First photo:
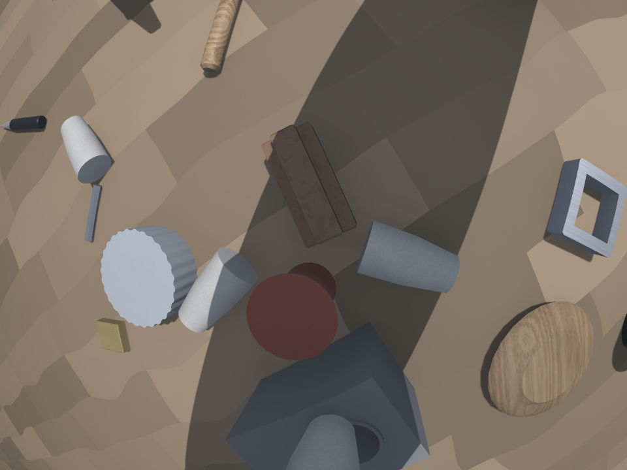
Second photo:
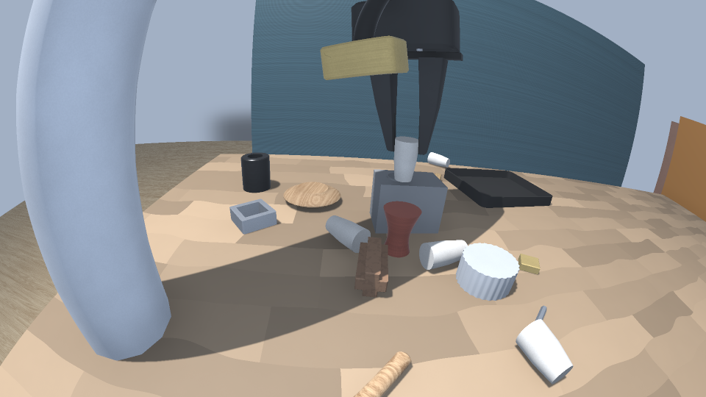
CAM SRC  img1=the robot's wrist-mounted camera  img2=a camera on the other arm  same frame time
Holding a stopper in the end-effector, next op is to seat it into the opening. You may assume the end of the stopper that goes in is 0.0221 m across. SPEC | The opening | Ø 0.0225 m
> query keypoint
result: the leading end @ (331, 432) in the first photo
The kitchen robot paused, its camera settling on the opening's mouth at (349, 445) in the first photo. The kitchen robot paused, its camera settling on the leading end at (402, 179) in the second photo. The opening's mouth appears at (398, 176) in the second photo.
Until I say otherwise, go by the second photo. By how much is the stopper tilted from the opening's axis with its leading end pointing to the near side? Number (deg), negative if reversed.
-3.3
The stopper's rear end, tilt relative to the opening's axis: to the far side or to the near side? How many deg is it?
3.3° to the near side
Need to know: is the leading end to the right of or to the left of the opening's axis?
Right
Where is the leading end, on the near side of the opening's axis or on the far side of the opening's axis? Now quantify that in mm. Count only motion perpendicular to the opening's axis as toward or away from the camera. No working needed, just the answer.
8.8 mm to the near side
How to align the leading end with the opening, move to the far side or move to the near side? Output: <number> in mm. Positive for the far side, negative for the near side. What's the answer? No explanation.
+8.8
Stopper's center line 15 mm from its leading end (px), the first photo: (326, 459)
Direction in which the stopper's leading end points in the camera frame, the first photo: [0.15, -0.04, 0.99]
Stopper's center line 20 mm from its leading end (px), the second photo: (405, 159)
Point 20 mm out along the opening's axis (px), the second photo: (401, 157)
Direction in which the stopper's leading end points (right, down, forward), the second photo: [-0.05, 0.89, 0.46]
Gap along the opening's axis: 0.7 mm
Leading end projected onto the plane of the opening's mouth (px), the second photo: (402, 179)
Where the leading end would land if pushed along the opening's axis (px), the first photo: (331, 431)
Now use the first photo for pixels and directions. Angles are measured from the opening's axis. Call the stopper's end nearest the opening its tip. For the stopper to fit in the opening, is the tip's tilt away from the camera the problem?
Yes
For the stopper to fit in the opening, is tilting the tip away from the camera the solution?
No
